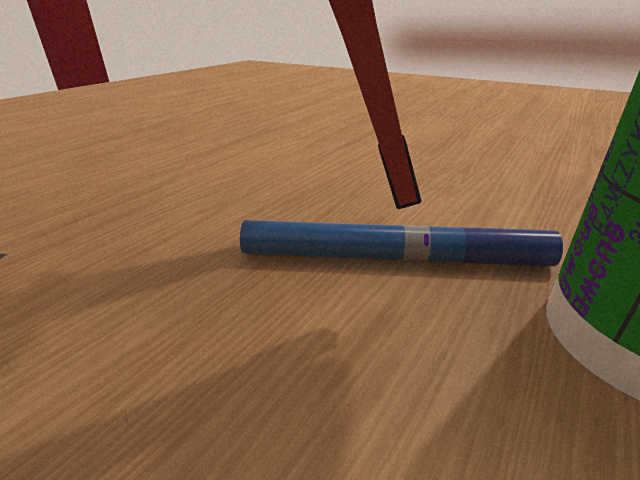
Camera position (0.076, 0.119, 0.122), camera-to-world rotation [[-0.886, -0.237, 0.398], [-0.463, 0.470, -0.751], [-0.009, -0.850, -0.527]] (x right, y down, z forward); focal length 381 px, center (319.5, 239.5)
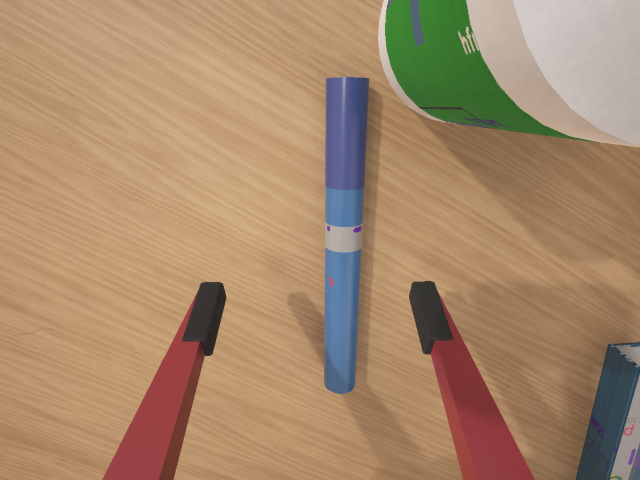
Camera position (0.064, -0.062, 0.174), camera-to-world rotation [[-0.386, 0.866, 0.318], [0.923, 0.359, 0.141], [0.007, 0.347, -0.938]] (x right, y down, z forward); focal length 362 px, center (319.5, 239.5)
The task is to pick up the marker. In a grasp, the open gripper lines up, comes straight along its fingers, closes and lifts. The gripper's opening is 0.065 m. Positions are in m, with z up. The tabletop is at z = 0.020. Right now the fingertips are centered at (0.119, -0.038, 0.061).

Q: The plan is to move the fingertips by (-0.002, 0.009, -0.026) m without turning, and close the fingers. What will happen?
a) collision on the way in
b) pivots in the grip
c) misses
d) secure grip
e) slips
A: e
